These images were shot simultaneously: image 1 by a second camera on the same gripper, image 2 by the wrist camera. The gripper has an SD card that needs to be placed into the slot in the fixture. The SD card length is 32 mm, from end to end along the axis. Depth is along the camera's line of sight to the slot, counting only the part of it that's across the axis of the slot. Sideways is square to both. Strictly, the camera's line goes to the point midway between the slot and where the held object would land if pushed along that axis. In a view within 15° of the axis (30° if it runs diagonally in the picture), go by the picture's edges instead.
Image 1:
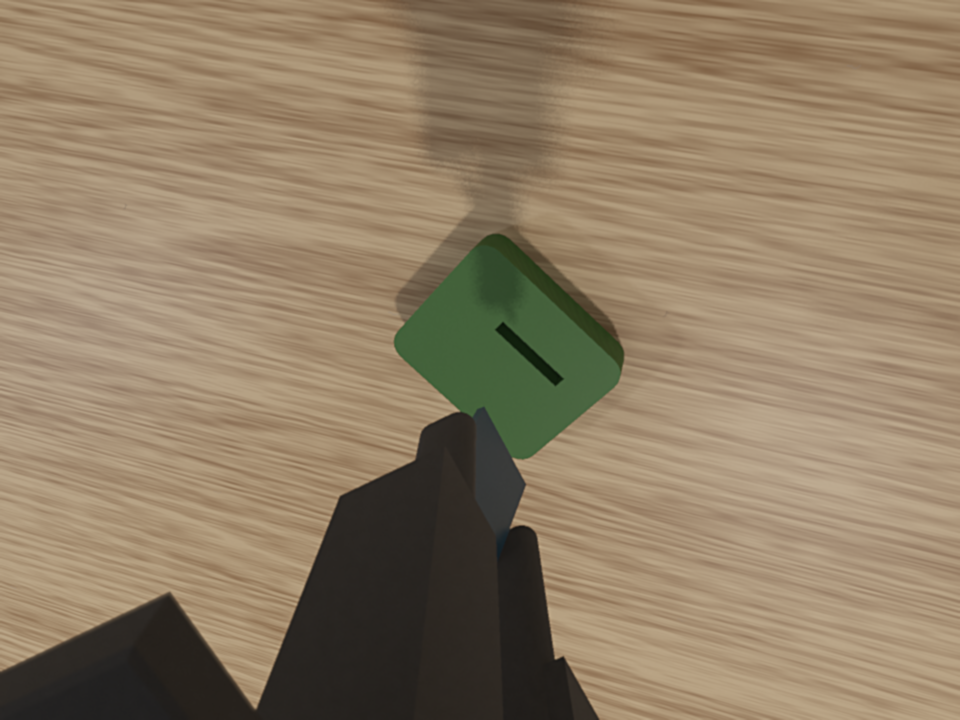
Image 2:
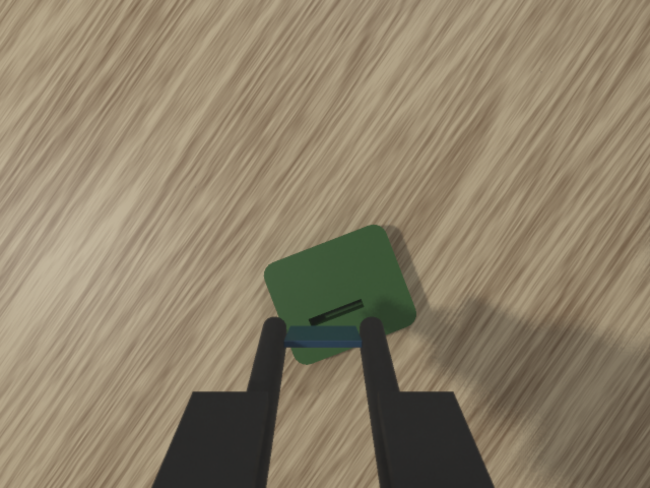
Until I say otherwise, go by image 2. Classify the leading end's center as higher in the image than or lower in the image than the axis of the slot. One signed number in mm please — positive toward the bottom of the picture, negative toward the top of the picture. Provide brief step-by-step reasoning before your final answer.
Leading end at [323, 328], slot at [336, 313]
Gap along the axis ≈ 46.5 mm
Pushed straight in, it lands at [323, 312]
Its miss has a component of 0.3 px toward the top of the picture
Scale that way ≈ 2.19 px/mm
Offset = 0.3 / 2.19 = 0.1 mm
Final answer: -0.1
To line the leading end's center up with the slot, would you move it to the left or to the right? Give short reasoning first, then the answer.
Leading end at [323, 328], slot at [336, 313]
Gap along the axis ≈ 46.5 mm
Pushed straight in, it lands at [323, 312]
Its miss has a component of 13.2 px to the left
Scale that way ≈ 2.19 px/mm
Offset = 13.2 / 2.19 = 6.0 mm
Final answer: Right
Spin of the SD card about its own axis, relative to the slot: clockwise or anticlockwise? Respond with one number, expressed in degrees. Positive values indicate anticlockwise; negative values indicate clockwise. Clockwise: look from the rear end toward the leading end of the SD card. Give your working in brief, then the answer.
Across its leading end, its midline runs from [290, 328] to [355, 328]
Matched to the slot, that would run from [292, 340] to [353, 316]
So it's rolled about 21° clockwise
Final answer: -21
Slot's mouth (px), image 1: [529, 354]
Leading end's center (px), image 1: [502, 446]
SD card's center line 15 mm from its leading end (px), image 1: [487, 478]
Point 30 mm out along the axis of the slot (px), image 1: [507, 397]
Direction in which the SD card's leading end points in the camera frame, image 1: [0.26, -0.40, 0.88]
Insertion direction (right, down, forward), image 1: [0.26, -0.40, 0.88]
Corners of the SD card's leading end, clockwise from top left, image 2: [290, 325], [355, 325], [355, 331], [290, 331]
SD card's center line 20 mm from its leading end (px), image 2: [323, 337]
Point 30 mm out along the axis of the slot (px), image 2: [338, 322]
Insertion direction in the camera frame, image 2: [0.00, 0.01, 1.00]
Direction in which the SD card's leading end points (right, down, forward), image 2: [0.00, 0.01, 1.00]
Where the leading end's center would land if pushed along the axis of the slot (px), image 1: [537, 371]
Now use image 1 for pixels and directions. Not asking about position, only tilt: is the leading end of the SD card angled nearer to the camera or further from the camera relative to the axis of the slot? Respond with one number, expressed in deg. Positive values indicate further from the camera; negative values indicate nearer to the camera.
0
